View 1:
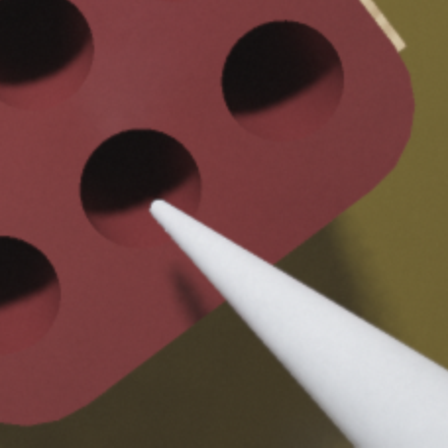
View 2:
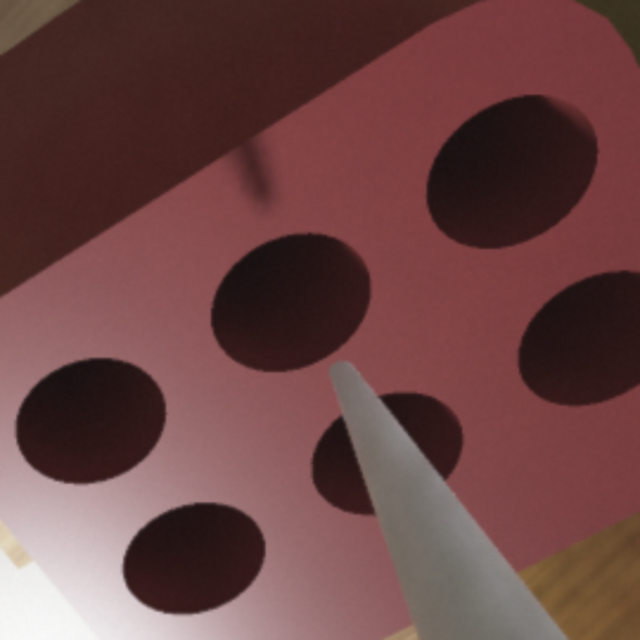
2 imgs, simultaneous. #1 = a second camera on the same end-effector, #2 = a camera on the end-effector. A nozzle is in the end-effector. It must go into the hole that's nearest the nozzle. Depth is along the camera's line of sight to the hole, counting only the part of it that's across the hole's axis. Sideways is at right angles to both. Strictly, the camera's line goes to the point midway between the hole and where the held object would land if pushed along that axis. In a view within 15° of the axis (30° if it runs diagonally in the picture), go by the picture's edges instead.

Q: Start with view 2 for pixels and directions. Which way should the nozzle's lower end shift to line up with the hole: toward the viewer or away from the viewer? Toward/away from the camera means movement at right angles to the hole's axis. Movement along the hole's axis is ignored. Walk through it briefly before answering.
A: View 2: leading end at [341, 371], hole at [290, 304]
View 1: leading end at [158, 209], hole at [140, 188]
Let g be the gap along the axis, d the offset away from view 2's camera, and s the offset downward in view 2
s ≈ 1.0 mm
In view 2 it looks 6.7 mm out along the axis: 0.62 g + 0.78 d - 0.01 s = 6.7
In view 1 it looks 2.7 mm out along the axis: 0.41 g - 0.86 d - 0.29 s = 2.7
Solving: g = 9.5 mm, d = 1.1 mm
So: Toward
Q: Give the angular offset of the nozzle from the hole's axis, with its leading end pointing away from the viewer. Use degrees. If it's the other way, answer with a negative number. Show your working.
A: If it were straight, the nozzle would be seen about 42° from end-on
It's seen about 34° from end-on
Its tail end leans 42 - 34 = 8° toward the viewer, so its leading end points away from the viewer
So: 8
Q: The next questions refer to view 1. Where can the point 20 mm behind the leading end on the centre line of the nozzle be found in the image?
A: [262, 295]
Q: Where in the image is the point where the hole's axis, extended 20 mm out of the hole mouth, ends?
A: [185, 267]
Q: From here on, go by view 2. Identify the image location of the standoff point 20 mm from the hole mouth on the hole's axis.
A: [416, 426]
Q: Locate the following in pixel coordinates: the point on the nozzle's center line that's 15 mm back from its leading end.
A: [399, 476]
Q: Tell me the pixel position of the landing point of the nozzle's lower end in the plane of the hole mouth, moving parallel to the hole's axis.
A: [288, 318]
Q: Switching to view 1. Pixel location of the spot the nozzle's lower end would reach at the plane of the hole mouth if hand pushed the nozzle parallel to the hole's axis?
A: [139, 176]
